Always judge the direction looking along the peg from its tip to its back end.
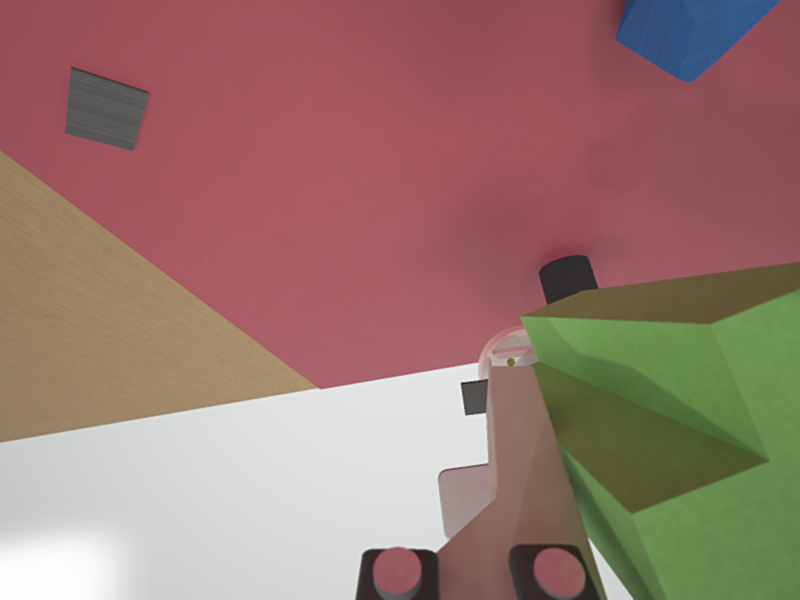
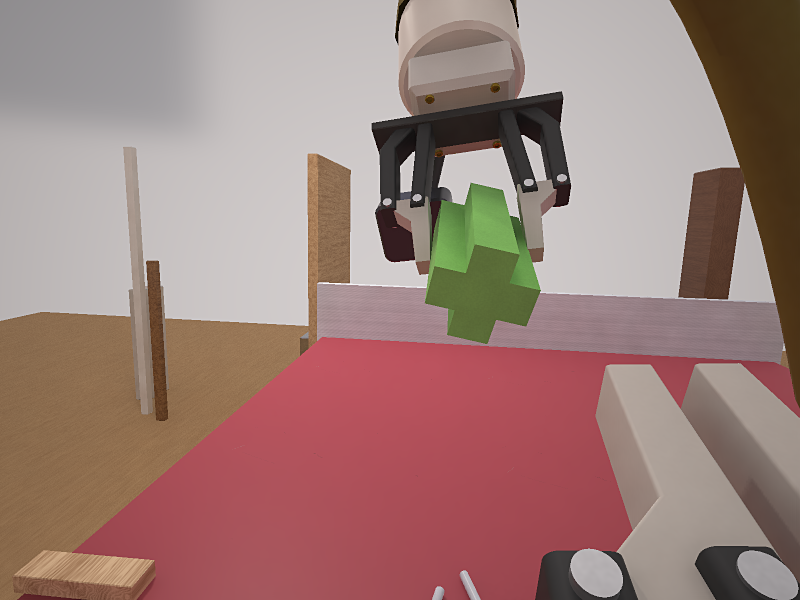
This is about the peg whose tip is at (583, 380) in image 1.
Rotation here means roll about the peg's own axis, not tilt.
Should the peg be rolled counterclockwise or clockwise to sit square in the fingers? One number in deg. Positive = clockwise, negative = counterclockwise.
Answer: -21
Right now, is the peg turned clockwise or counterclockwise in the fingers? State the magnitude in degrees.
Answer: clockwise, 21°
